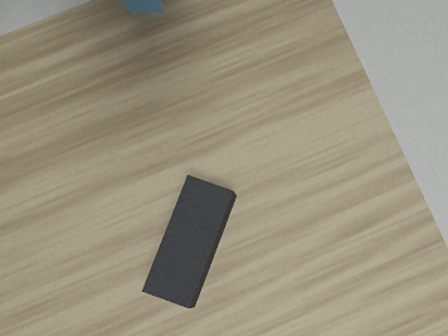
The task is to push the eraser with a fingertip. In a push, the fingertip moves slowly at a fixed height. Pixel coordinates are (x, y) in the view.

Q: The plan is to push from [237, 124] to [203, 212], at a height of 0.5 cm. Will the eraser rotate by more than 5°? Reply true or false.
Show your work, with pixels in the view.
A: In the view, it goes mostly down.
The center of mass is at [191, 241].
The push's line passes through the center of mass.
Pushing down, through the center of mass, slides it with almost no turn.
Answer: false
